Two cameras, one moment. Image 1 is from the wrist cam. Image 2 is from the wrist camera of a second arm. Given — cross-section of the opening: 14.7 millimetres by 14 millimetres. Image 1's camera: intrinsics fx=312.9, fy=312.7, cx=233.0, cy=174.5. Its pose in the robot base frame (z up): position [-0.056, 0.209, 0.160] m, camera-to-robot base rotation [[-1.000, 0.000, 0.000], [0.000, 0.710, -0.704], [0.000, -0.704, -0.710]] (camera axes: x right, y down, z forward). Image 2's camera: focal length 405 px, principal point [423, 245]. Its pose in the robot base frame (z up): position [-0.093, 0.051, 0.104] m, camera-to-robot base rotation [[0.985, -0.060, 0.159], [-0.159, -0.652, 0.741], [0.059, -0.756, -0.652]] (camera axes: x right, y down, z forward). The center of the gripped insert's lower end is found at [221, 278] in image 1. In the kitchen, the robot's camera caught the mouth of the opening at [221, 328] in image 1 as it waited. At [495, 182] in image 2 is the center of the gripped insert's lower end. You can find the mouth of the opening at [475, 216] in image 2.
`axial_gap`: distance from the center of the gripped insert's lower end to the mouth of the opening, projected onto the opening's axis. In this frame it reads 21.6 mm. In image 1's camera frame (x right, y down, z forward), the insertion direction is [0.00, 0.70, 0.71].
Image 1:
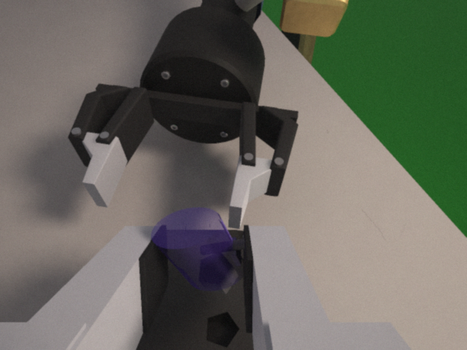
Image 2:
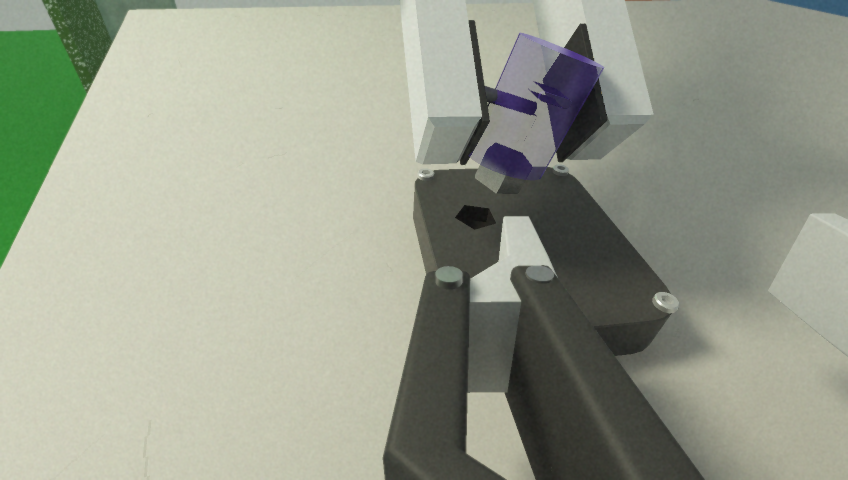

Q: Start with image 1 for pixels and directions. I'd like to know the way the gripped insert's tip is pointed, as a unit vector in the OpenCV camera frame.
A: [0.28, 0.66, 0.70]
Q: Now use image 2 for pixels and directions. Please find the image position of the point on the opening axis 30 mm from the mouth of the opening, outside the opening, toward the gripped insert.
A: [489, 138]
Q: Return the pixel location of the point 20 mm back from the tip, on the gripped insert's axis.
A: [527, 120]
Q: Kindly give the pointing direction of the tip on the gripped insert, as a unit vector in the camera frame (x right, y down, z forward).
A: [-0.33, 0.76, 0.57]
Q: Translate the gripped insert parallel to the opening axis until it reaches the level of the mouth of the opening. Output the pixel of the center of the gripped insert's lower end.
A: [484, 238]
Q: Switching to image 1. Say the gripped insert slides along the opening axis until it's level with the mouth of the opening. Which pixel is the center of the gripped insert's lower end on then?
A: [222, 300]
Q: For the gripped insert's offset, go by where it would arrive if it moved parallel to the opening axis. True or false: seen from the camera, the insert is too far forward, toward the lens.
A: False
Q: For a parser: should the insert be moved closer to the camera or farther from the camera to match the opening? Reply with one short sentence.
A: It should be moved closer to the camera.
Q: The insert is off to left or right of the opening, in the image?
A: Right
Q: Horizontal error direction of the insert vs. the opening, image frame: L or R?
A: R
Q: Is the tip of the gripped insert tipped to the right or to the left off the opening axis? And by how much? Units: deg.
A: right, 16 deg
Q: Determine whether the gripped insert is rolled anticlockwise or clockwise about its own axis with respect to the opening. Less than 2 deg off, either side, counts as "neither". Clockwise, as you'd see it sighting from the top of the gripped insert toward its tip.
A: neither
